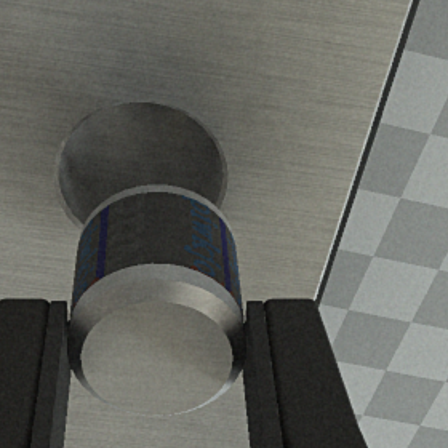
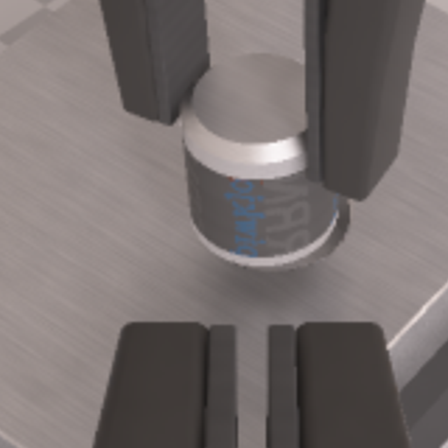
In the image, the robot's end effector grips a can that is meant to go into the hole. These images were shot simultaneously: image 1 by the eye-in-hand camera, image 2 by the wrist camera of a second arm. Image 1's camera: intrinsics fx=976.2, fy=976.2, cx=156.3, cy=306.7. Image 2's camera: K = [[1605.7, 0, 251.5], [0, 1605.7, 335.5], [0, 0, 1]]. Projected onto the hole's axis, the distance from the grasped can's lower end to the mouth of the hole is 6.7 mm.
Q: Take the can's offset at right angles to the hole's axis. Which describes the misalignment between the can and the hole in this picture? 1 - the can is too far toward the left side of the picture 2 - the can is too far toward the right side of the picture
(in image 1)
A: 2
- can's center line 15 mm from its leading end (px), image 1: [156, 304]

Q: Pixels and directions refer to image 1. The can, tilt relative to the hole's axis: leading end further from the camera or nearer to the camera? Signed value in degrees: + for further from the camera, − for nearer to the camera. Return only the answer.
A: 0
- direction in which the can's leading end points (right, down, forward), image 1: [0.00, -0.62, 0.79]
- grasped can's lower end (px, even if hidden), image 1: [156, 245]
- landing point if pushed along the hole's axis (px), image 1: [156, 221]
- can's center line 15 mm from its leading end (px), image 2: [261, 154]
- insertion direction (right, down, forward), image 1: [0.00, -0.62, 0.79]

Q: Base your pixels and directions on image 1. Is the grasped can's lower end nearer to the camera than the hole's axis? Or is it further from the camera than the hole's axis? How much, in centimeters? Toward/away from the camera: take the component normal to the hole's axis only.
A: 0.76 cm further

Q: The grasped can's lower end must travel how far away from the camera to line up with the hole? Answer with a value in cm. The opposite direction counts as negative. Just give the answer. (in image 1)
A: -0.76
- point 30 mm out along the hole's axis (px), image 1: [137, 297]
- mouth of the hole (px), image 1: [140, 179]
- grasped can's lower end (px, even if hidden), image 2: [264, 219]
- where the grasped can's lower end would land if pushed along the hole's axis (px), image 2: [266, 246]
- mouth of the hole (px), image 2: [275, 211]
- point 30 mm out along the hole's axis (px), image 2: [269, 80]
